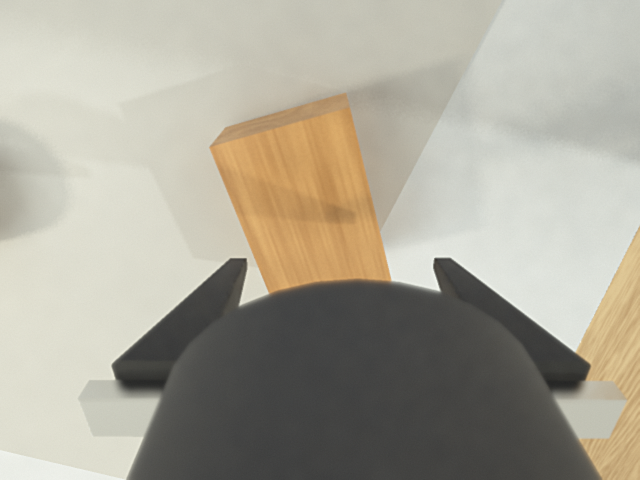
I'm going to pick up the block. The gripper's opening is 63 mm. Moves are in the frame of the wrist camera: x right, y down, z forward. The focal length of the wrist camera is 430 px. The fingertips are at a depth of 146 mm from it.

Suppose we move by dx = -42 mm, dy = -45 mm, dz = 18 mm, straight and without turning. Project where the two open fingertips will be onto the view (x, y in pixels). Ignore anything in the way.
(145, 141) and (310, 140)

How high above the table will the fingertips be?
12 mm

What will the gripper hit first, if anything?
The block

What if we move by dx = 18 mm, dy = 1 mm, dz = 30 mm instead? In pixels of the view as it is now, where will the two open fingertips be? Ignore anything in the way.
(304, 261) and (458, 261)

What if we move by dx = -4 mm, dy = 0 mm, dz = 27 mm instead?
(248, 259) and (405, 259)

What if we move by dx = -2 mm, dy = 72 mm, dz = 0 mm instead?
(241, 475) and (428, 476)

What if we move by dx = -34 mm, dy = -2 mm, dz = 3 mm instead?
(151, 256) and (332, 256)

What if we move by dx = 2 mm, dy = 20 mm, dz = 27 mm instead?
(264, 310) and (421, 310)

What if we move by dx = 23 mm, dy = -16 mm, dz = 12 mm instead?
(316, 218) and (488, 218)
